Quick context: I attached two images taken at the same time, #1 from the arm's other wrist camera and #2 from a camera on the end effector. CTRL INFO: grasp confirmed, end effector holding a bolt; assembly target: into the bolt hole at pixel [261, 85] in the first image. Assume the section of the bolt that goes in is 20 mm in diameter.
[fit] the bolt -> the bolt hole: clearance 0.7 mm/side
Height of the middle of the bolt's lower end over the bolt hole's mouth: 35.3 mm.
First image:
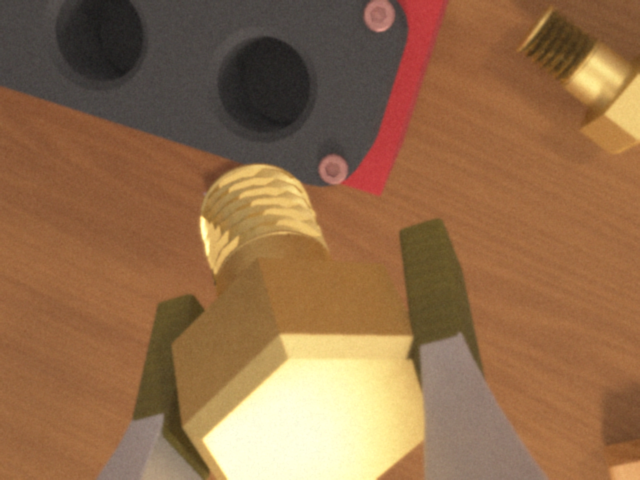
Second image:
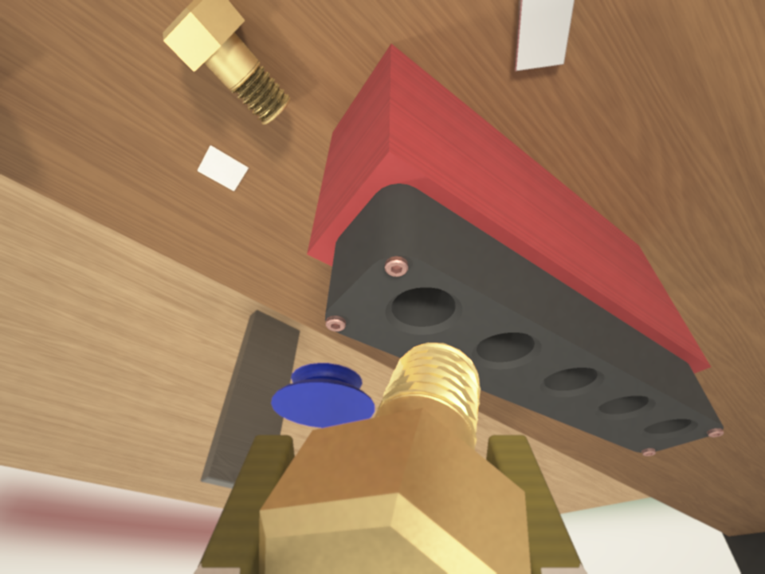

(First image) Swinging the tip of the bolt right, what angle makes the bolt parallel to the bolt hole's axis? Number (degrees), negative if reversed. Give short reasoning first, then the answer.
Tip at [253, 207]
50 mm back along its center line: [319, 419]
If it were straight, that would be at [148, 300]
The difference has a component of 149.9 px right
At about 7.76 px/mm, that's 149.9 / 7.76 = 19.3 mm
Its rear end leans asin(19.3 / 50) = 23° that way, so its tip points left
=> 23
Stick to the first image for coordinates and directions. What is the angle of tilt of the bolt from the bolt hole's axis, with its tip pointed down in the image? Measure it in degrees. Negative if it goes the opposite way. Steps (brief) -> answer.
Tip at [253, 207]
50 mm back along its center line: [319, 419]
If it were straight, that would be at [148, 300]
The difference has a component of 133.4 px down in the image
At about 7.36 px/mm, that's 133.4 / 7.36 = 18.1 mm
Its rear end leans asin(18.1 / 50) = 21° that way, so its tip points up in the image
=> -21
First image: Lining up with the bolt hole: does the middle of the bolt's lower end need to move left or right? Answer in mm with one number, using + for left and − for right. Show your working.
Tip at [253, 207], bolt hole at [261, 85]
Gap along the axis ≈ 35.3 mm
Pushed straight in, it lands at [292, 172]
Its miss has a component of 29.5 px right
Scale that way ≈ 4.37 px/mm
Offset = 29.5 / 4.37 = 6.8 mm
=> 6.8
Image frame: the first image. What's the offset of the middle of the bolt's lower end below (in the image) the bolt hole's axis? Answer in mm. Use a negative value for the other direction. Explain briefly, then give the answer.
Tip at [253, 207], bolt hole at [261, 85]
Gap along the axis ≈ 35.3 mm
Pushed straight in, it lands at [292, 172]
Its miss has a component of 86.3 px down in the image
Scale that way ≈ 4.48 px/mm
Offset = 86.3 / 4.48 = 19.3 mm
=> 19.3
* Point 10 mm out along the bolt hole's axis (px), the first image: [249, 89]
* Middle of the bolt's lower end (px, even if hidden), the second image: [437, 379]
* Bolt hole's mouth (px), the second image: [423, 312]
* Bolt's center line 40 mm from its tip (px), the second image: [398, 528]
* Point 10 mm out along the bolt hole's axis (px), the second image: [425, 338]
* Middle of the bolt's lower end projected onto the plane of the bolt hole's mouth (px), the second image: [428, 269]
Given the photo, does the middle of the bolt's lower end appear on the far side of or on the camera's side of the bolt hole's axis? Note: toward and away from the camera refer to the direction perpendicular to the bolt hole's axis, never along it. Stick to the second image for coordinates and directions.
Camera's side
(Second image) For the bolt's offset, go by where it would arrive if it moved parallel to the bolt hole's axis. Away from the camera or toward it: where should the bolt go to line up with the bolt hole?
Away from it
